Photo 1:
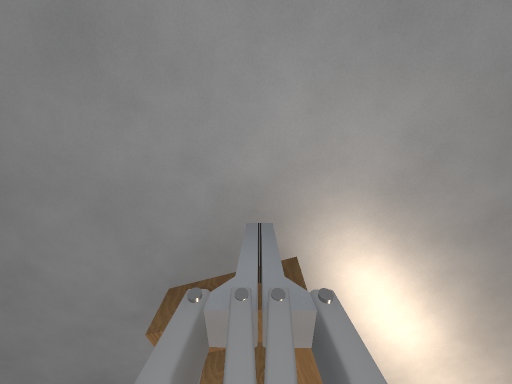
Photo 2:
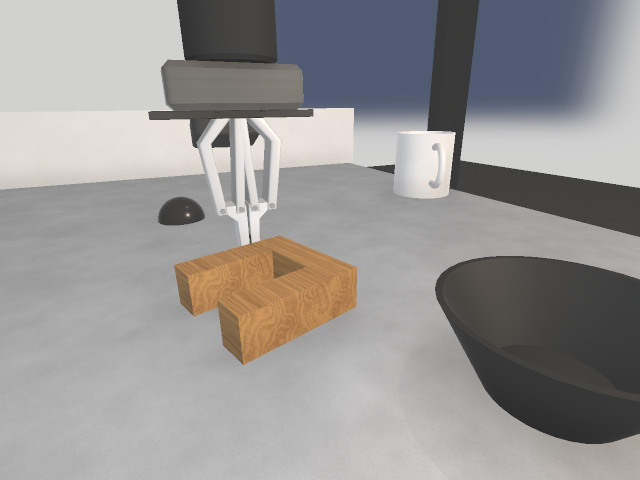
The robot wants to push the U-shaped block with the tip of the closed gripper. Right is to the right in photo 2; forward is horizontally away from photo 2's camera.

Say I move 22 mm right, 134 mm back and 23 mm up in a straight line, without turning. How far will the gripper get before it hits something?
About 18 mm
